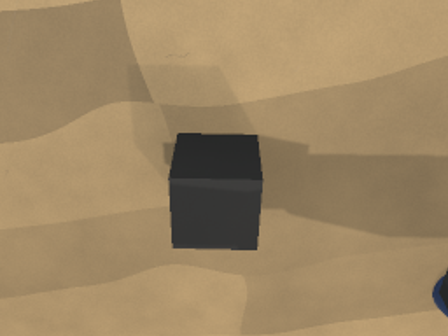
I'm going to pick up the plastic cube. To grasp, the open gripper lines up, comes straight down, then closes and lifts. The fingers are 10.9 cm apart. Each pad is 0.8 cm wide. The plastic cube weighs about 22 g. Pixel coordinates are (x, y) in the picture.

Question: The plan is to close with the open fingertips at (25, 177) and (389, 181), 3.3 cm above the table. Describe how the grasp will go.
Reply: The fingers miss it, and close on air.
